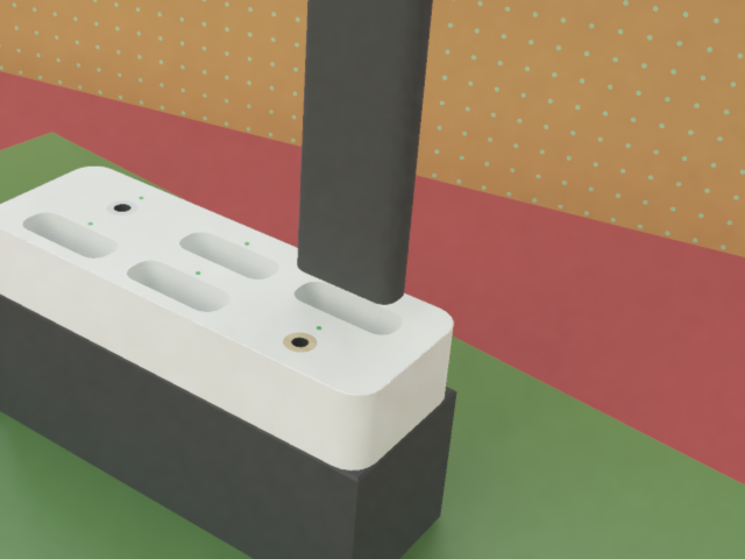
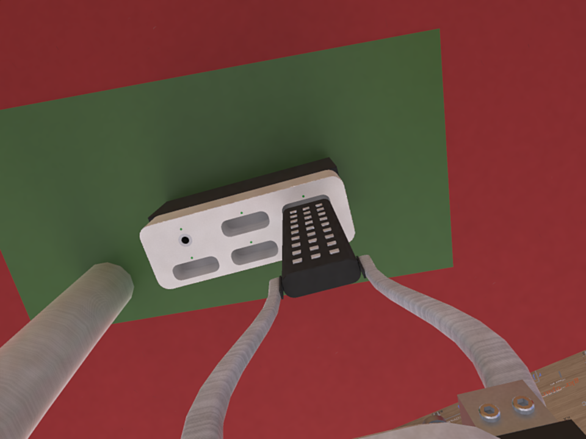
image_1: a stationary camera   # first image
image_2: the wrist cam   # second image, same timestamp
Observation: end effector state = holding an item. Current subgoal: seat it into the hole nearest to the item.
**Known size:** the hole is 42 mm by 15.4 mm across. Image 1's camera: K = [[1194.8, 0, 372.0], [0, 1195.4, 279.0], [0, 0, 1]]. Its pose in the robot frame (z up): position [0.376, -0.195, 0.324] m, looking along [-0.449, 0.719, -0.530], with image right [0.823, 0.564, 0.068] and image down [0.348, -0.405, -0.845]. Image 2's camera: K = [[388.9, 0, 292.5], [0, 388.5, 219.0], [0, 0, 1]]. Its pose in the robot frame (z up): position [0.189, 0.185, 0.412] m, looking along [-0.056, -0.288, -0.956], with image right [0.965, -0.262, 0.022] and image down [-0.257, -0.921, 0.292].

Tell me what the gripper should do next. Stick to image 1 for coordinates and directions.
It's lined up and straight, so slide it straight in.
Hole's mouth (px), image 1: [347, 307]
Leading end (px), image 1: [349, 279]
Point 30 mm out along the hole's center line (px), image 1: [353, 233]
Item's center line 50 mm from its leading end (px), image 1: [358, 148]
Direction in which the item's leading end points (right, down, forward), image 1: [-0.07, 0.85, 0.53]
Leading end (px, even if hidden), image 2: [307, 211]
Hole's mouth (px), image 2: [306, 207]
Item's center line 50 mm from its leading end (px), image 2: [311, 231]
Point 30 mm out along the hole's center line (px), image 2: [308, 218]
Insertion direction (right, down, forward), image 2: [-0.02, -0.29, 0.96]
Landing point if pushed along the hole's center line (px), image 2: [306, 207]
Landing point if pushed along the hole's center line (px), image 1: [347, 307]
